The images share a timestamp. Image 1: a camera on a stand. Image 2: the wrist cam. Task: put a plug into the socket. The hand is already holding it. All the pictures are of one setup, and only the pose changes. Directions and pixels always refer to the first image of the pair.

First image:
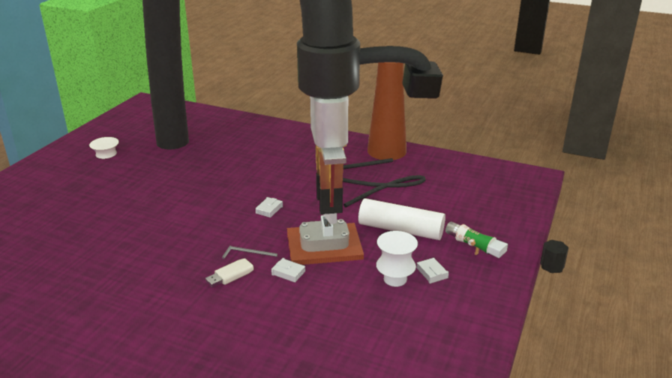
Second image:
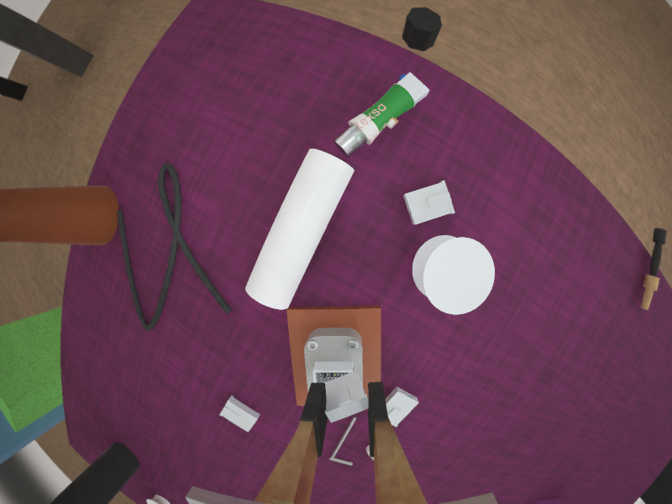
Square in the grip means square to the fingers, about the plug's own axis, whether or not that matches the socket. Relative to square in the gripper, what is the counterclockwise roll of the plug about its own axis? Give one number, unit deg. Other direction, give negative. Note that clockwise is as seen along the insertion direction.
20

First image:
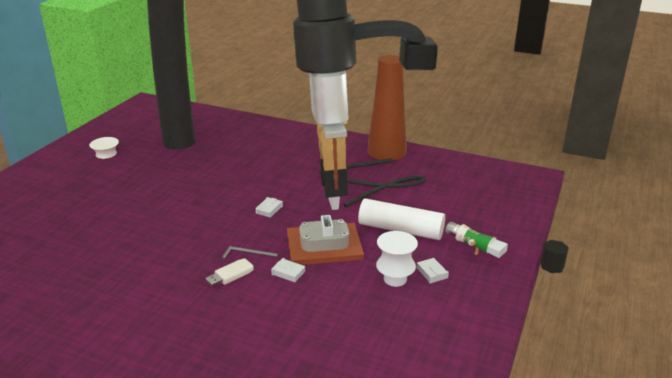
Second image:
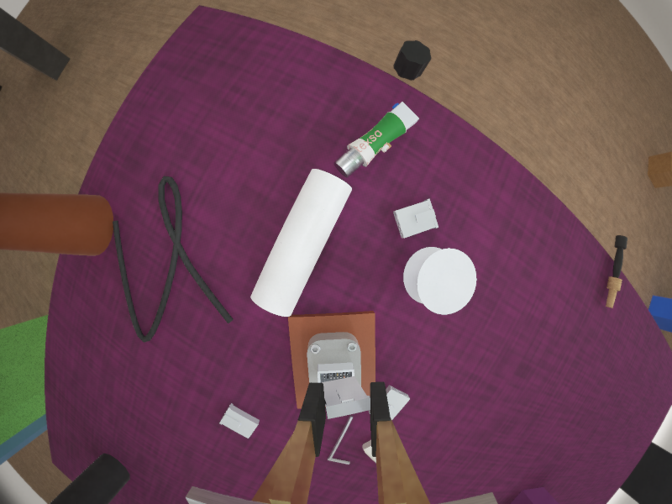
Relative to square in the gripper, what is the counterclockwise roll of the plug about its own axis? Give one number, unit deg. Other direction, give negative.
5

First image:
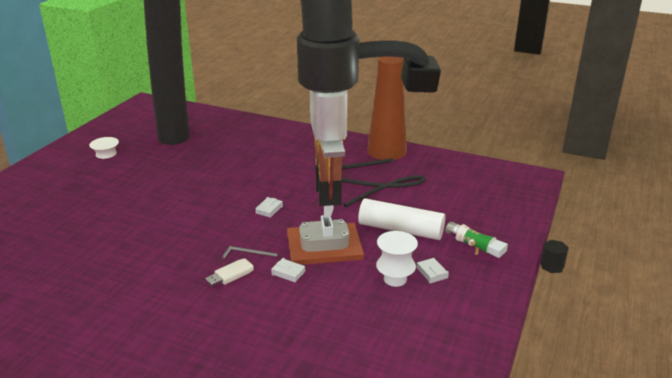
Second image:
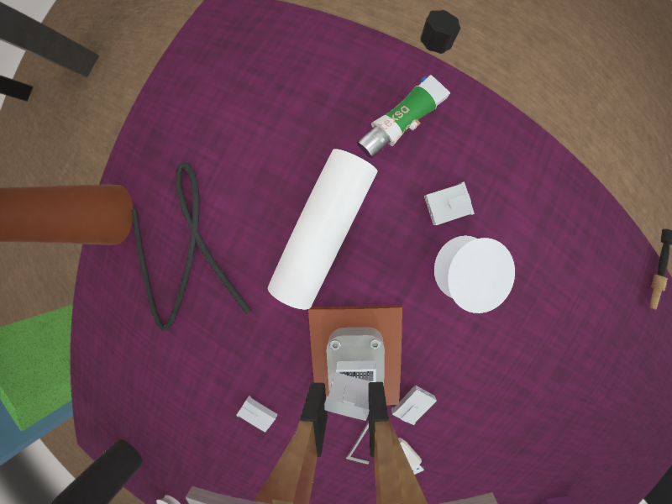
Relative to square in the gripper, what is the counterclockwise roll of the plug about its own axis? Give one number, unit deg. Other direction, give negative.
-17

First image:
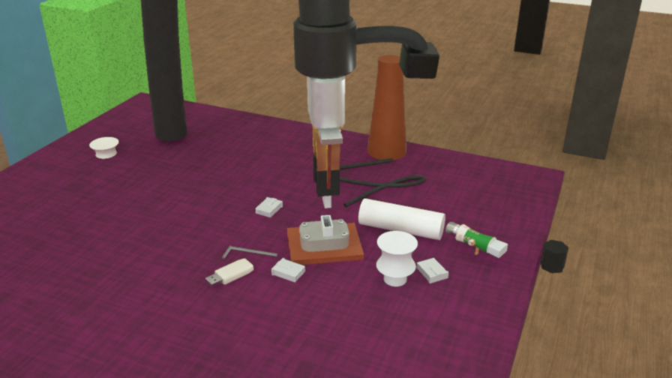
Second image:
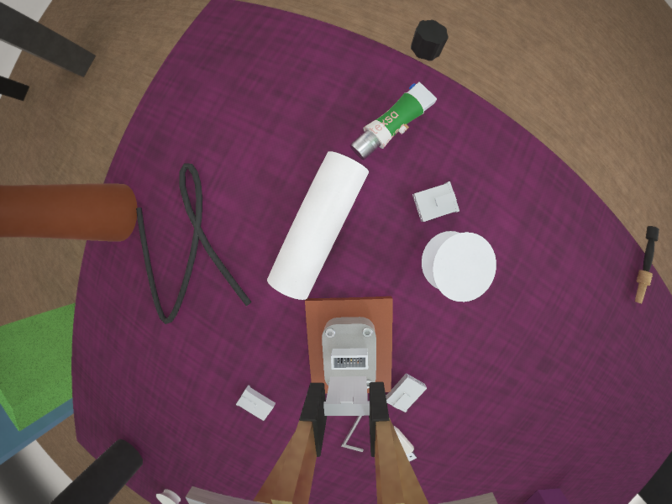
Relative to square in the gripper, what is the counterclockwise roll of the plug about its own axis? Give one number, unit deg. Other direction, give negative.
0

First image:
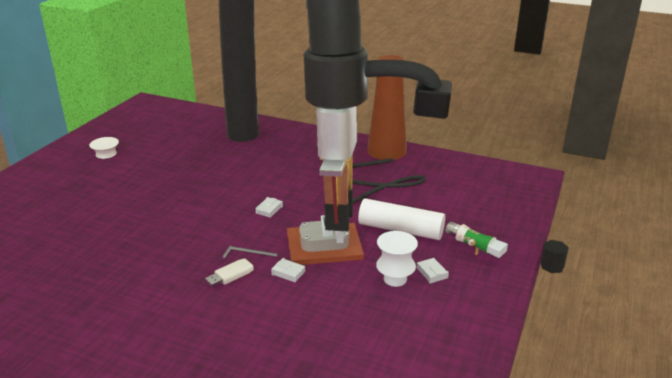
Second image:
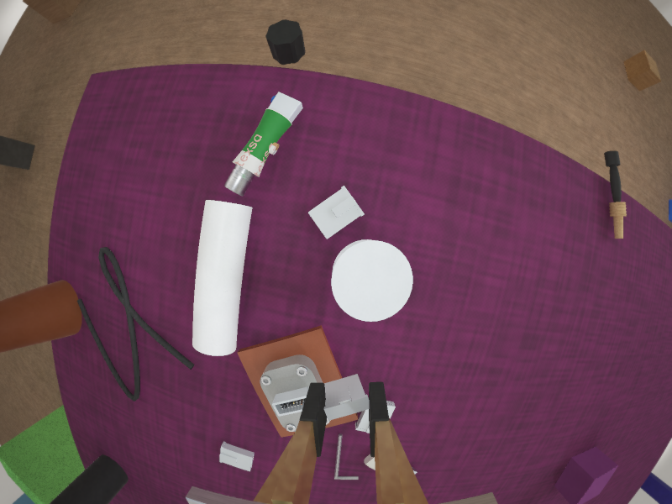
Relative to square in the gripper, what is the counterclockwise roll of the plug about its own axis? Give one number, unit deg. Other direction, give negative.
14

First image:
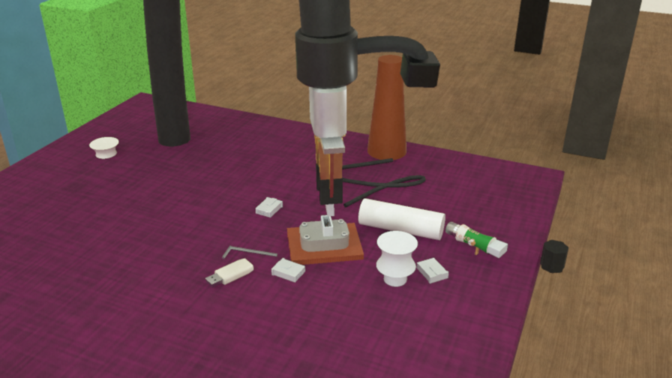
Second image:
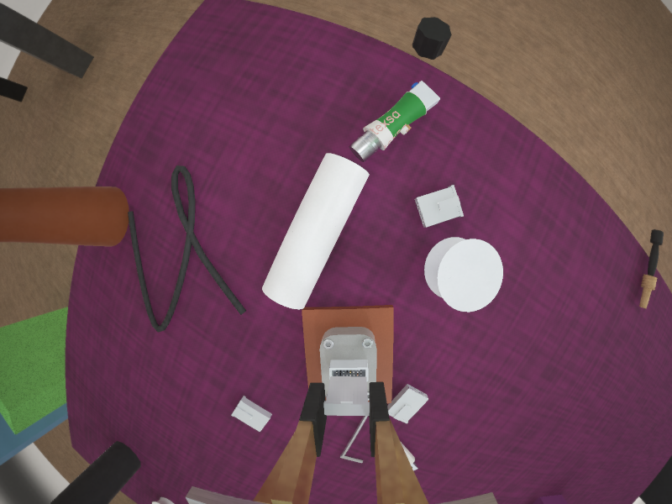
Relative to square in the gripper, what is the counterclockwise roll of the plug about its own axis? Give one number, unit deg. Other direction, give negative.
-2
